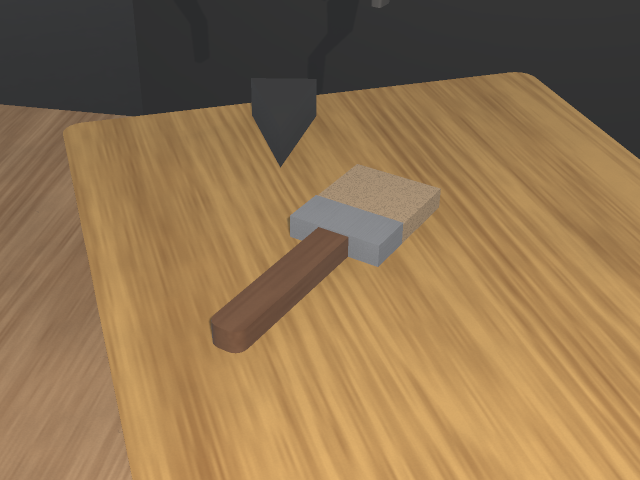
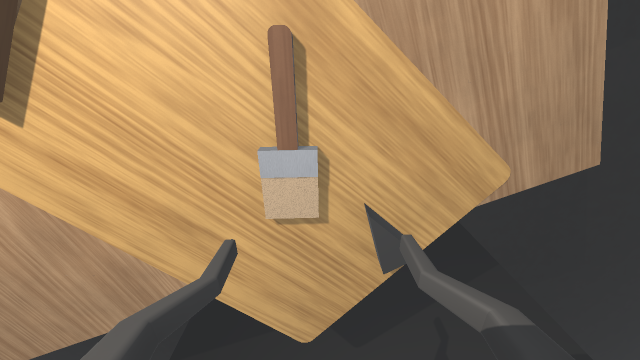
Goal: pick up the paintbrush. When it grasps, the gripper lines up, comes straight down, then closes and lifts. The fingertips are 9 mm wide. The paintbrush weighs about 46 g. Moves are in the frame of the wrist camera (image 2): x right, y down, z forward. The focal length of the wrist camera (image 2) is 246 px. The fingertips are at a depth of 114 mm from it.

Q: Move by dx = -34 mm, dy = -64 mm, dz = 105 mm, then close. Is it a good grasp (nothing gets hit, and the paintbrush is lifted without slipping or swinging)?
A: Yes.
